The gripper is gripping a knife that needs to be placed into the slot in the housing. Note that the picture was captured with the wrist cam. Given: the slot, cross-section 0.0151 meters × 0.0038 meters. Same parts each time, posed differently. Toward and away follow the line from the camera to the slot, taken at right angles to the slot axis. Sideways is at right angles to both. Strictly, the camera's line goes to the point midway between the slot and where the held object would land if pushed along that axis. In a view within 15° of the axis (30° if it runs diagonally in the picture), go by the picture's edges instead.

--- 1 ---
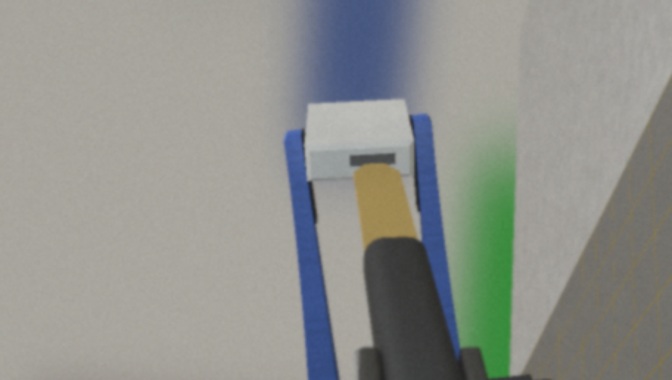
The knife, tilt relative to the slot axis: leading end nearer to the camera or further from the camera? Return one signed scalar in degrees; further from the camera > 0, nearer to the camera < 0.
0

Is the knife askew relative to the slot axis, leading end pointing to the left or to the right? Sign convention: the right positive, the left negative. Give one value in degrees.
-2

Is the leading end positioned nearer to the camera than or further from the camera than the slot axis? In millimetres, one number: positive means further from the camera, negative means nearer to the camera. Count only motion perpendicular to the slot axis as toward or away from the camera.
-6
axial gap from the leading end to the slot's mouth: 22 mm

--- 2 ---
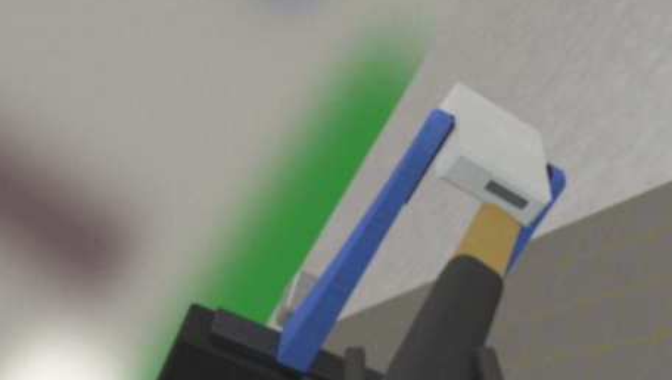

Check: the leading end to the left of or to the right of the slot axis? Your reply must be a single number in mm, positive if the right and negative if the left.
-2

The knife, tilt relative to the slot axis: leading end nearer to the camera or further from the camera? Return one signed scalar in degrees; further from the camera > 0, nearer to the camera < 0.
18

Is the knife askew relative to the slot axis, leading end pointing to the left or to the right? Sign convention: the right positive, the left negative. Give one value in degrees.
8

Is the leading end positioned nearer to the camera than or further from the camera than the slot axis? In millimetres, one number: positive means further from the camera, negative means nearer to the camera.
-3
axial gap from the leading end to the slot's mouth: 12 mm

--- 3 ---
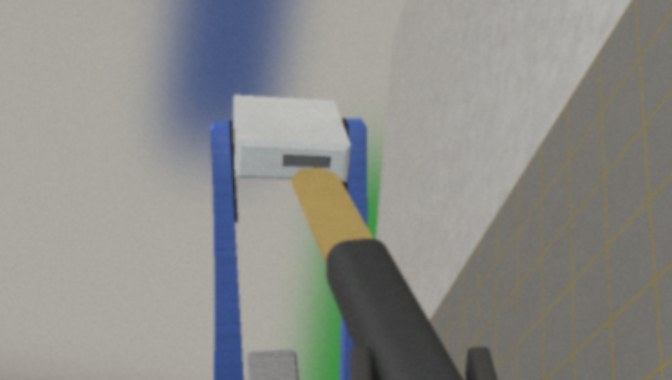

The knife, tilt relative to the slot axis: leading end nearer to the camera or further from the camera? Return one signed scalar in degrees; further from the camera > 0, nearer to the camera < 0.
0

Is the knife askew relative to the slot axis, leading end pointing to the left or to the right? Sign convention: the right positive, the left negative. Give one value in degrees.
-5

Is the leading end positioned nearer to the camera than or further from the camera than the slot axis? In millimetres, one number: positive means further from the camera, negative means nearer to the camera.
-2
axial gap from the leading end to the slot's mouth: 11 mm

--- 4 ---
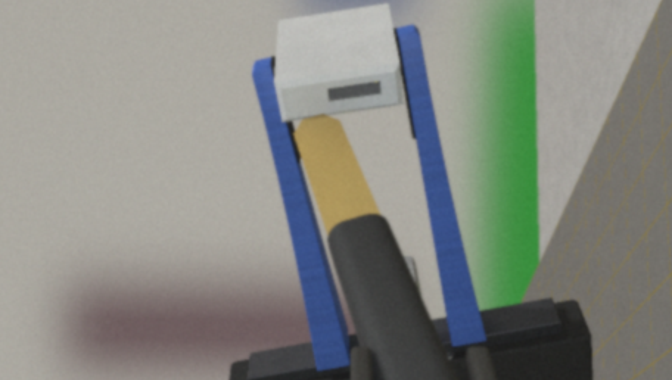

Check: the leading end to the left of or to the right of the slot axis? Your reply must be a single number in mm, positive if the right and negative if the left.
-12

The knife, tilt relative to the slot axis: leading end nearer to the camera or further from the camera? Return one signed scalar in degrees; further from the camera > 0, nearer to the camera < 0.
1

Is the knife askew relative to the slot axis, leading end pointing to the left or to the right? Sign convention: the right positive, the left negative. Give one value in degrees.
-10

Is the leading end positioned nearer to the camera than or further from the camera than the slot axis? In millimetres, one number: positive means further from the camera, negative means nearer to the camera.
7
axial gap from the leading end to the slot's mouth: 1 mm

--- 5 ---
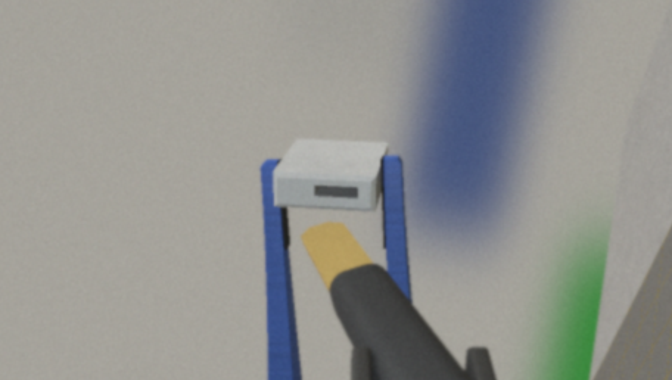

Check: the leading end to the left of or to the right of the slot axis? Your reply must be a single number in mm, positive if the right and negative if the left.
0

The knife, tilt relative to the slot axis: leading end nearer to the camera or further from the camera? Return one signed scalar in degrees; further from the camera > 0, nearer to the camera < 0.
13

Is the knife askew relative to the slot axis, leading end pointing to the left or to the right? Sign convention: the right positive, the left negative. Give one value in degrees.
-15

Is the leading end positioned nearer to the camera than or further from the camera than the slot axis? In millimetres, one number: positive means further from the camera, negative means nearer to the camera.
2
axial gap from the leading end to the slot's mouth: 31 mm

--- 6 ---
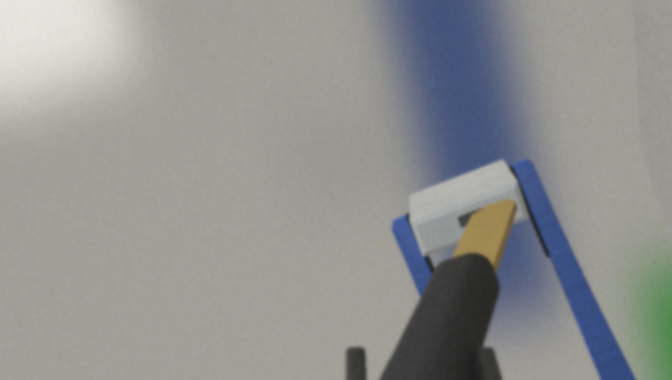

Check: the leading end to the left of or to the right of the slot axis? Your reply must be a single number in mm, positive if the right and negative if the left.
4

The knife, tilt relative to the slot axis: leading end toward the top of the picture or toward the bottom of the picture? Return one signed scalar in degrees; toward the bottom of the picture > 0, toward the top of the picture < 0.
-6

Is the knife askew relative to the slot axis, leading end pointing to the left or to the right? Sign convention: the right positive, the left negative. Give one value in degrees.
12

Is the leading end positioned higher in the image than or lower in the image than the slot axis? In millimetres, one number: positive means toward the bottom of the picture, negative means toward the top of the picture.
-5

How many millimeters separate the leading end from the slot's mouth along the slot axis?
Can't tell exactly when looking along the axis: roughly 0 to 16 mm. A look from the side would help.

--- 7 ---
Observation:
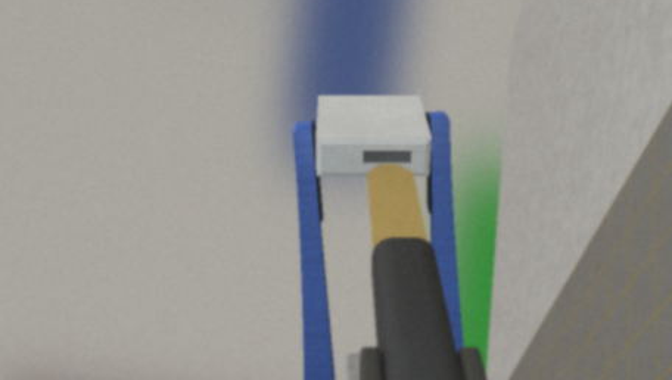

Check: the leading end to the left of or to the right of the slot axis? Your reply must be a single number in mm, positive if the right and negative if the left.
0

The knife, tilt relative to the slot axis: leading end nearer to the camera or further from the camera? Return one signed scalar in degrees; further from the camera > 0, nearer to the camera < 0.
0

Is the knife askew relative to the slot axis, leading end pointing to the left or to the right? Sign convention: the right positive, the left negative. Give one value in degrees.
0

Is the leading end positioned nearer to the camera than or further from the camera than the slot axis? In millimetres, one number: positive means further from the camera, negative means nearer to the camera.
0
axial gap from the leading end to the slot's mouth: 8 mm

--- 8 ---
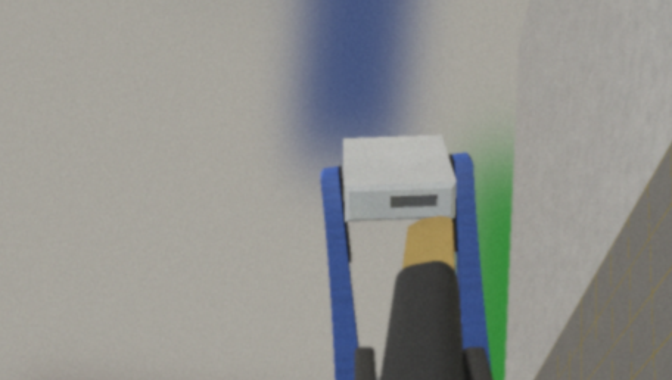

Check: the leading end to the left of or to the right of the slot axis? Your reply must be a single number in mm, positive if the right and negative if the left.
4

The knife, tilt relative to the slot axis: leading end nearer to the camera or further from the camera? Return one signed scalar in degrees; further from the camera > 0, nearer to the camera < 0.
10

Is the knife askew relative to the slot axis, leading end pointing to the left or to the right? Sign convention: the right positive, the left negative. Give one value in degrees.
4

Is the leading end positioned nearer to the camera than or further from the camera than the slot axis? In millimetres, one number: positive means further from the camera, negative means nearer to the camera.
3
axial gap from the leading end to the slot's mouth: 9 mm
